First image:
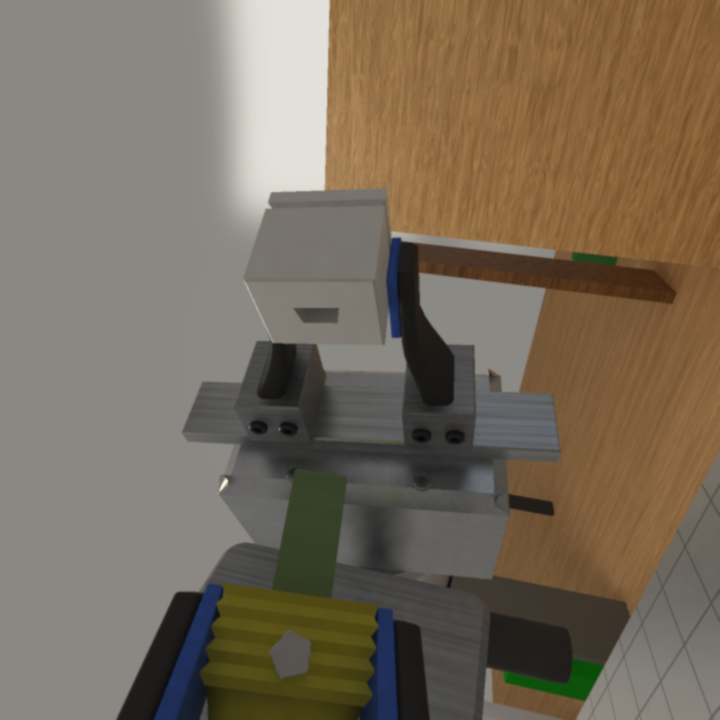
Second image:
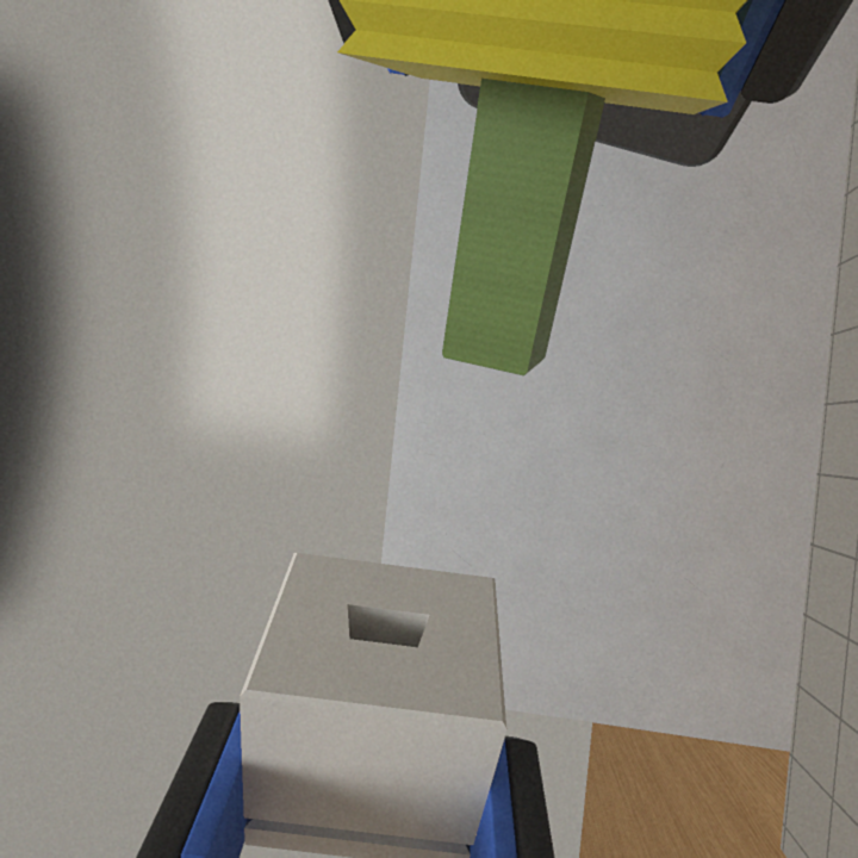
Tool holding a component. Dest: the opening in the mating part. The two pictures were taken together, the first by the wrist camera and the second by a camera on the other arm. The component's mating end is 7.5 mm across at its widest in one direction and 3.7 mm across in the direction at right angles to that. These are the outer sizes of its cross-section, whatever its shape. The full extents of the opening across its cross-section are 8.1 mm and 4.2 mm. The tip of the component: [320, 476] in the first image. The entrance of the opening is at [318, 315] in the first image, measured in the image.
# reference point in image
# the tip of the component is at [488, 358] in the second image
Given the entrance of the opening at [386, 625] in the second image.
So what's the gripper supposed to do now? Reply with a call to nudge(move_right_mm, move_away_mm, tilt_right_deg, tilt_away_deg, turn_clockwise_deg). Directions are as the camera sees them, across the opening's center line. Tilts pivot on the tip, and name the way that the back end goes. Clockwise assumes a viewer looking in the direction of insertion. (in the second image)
nudge(-4.8, 1.4, 0, 0, -14)
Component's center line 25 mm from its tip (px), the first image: [287, 679]
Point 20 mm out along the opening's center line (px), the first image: [297, 418]
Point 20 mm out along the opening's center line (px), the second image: [409, 442]
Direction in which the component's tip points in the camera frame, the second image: [-0.13, 0.88, 0.47]
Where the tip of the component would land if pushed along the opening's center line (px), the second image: [435, 645]
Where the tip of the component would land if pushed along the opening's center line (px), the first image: [346, 321]
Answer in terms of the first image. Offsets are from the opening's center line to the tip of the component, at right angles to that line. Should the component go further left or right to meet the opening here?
left
